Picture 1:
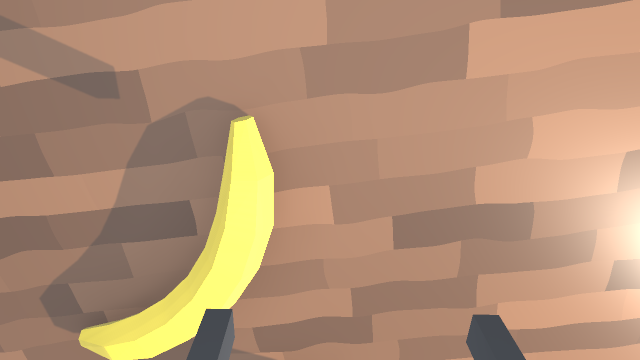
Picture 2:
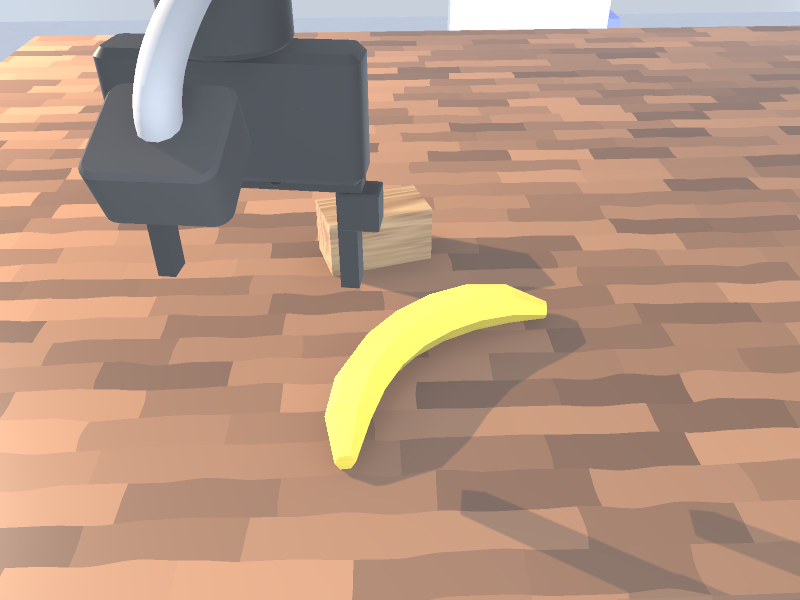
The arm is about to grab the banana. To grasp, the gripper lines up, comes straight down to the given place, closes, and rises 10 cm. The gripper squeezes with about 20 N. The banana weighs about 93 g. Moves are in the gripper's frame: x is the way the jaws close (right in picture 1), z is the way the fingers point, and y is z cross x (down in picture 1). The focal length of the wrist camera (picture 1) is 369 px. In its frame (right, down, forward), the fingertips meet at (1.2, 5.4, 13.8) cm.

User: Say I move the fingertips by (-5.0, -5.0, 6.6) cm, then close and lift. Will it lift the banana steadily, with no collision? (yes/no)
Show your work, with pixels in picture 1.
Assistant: Open fingertips: (153, 137) and (336, 142)
Their height above the table: 1.2 cm
Way in: clear.
The fingers overlap it by 0.5 cm from their tips.
They meet a corner or a slope.
That's too steep for friction to hold.
Answer: no

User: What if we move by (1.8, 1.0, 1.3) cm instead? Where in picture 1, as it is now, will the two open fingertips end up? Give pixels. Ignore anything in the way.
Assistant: (285, 317) and (496, 321)

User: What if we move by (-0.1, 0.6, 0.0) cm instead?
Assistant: (233, 334) and (463, 339)

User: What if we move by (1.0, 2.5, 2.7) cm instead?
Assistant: (270, 319) and (457, 323)
